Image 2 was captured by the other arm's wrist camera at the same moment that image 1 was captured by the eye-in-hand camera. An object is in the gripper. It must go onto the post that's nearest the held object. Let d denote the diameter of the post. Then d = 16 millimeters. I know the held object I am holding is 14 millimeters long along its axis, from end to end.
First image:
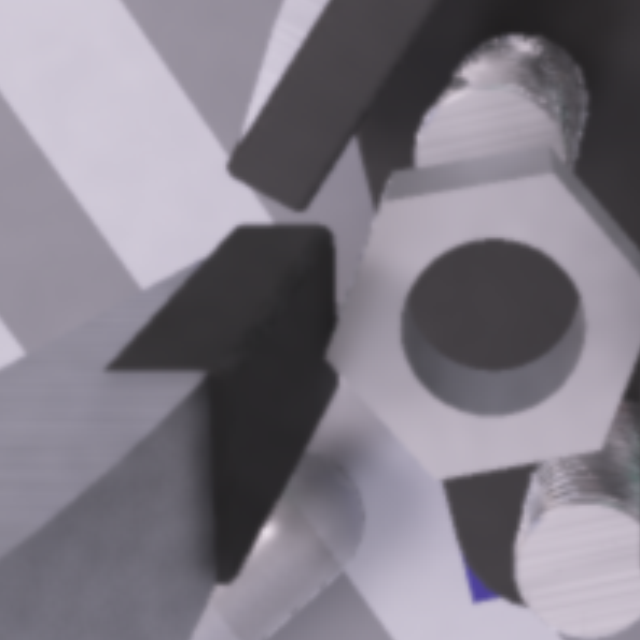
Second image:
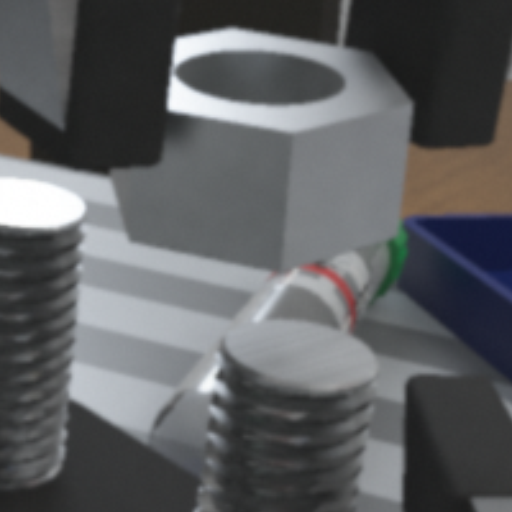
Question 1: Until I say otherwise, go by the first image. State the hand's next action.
Tilt the object's rear end 5° to the left, pivoting on its leading end. Move the object 1.1 mm to the left and 10.0 mm toward the top of the picture. Then push it straight on.
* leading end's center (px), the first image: (494, 288)
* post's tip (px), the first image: (492, 161)
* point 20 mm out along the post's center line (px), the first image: (470, 209)
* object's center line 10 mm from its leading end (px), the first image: (493, 317)
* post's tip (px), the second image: (300, 350)
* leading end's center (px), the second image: (250, 209)
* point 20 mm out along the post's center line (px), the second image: (331, 150)
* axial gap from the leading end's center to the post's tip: 10.7 mm
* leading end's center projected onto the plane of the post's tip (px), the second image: (235, 310)
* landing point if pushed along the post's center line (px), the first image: (504, 258)

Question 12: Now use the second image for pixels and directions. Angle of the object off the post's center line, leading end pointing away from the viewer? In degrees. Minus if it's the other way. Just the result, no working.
+4

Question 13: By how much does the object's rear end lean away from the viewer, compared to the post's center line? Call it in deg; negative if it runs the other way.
-4
